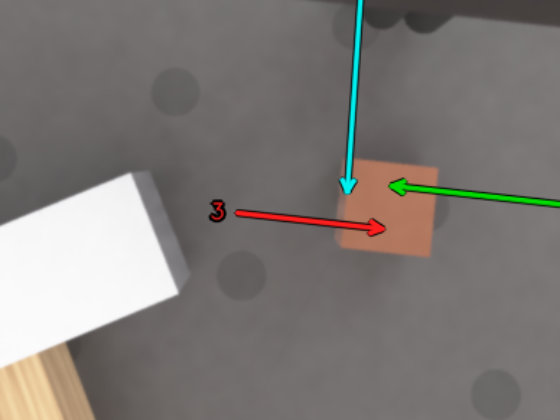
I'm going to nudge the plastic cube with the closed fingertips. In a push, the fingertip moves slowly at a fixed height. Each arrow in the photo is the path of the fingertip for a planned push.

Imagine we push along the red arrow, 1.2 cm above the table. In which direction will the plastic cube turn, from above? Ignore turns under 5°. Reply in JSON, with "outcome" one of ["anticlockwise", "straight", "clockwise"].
{"outcome": "anticlockwise"}

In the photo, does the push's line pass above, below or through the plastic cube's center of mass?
Below it

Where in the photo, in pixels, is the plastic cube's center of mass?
(383, 204)

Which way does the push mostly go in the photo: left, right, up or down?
right

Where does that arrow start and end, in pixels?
From (237, 212) to (382, 228)
